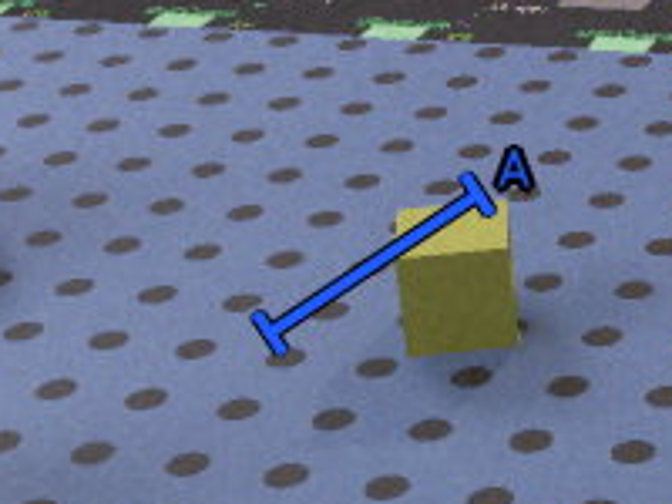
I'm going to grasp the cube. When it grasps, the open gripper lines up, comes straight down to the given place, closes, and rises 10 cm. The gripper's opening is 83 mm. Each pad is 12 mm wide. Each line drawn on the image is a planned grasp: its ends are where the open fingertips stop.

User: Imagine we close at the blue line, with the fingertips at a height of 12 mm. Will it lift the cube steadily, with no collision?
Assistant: No
